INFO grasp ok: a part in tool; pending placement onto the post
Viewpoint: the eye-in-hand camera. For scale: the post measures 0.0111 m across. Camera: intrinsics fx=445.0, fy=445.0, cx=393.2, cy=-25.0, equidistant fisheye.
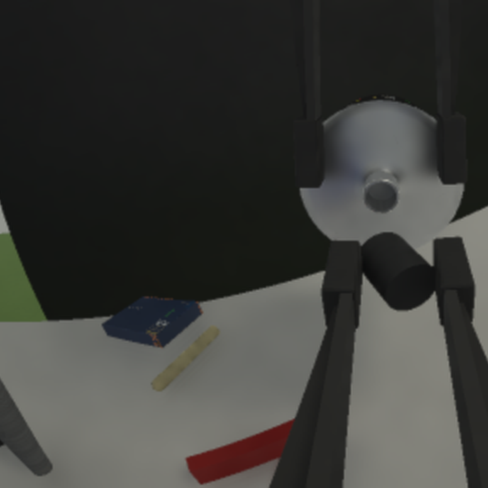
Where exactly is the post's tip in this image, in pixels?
(381, 196)

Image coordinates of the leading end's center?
(380, 253)

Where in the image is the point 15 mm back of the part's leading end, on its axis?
(406, 281)

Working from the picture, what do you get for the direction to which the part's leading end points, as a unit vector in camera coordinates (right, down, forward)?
[-0.46, 0.01, 0.89]

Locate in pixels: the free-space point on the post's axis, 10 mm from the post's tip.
(381, 205)

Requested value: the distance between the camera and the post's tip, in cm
13.8 cm

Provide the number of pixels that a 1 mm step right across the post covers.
3.4

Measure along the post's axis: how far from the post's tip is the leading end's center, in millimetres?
Can't tell exactly from nearly end-on: about 6 to 21 mm. A side view would help.

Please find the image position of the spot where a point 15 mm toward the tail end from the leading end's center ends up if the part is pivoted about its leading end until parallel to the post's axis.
(380, 274)

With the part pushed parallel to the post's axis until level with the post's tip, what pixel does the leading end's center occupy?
(381, 244)

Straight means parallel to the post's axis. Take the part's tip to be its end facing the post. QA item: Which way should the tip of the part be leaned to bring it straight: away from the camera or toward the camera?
The tip should be leaned 12° away from the camera.

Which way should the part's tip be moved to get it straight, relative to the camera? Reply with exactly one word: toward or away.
away

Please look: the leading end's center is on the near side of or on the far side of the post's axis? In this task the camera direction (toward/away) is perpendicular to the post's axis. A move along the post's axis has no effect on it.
Far side

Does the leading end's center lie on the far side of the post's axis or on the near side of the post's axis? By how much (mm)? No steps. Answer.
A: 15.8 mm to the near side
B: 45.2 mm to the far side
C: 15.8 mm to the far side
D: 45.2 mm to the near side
C

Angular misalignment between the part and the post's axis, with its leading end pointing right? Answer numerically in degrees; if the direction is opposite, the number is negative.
-26
